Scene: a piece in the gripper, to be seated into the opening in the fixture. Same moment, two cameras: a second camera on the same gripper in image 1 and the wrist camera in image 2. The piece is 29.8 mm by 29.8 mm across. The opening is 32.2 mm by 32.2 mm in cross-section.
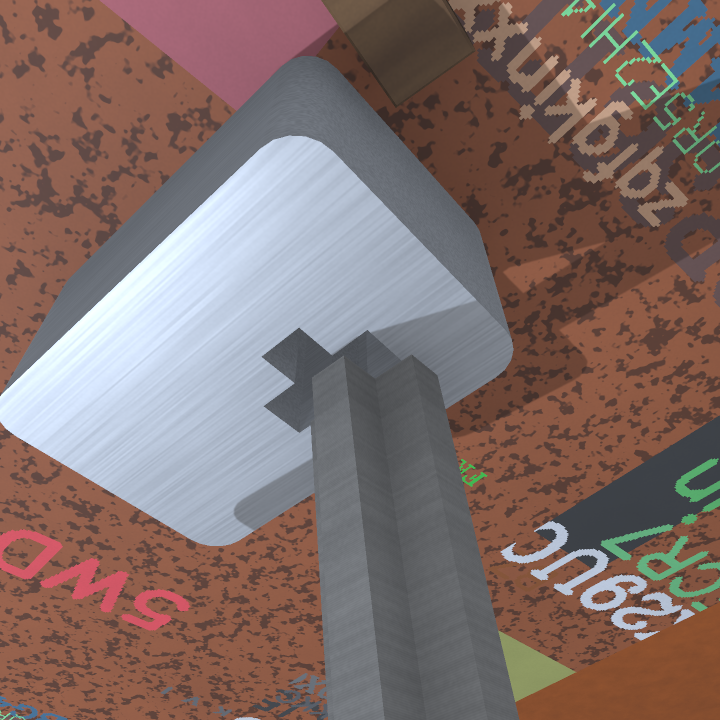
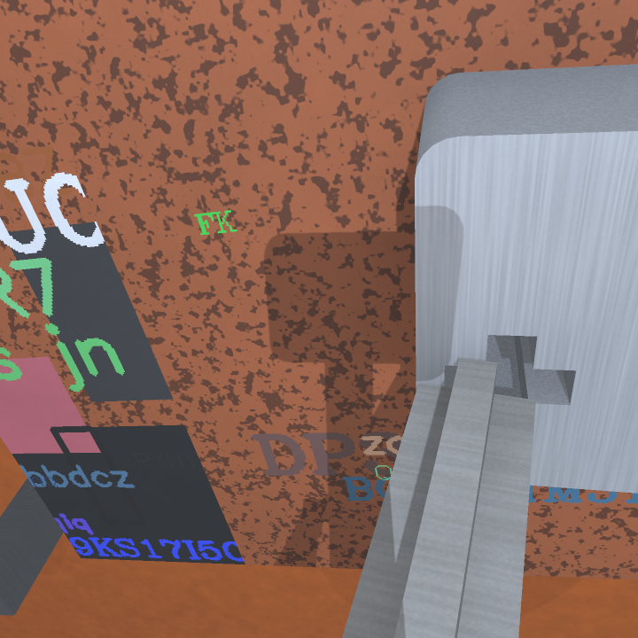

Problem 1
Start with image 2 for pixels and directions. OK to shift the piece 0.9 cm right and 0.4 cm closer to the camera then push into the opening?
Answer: No. Tilt the piece's rear end 8° right, pivoting on its tip. Then make that move, and guide it straight in.
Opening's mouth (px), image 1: (331, 384)
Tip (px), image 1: (372, 398)
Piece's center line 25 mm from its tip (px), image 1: (385, 491)
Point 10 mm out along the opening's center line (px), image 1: (330, 414)
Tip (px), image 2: (474, 404)
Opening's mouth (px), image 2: (507, 385)
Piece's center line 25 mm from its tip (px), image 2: (461, 475)
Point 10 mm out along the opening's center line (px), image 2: (509, 412)
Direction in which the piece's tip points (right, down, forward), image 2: [0.31, -0.56, 0.77]
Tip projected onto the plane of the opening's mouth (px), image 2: (474, 398)
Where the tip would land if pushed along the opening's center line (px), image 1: (372, 392)
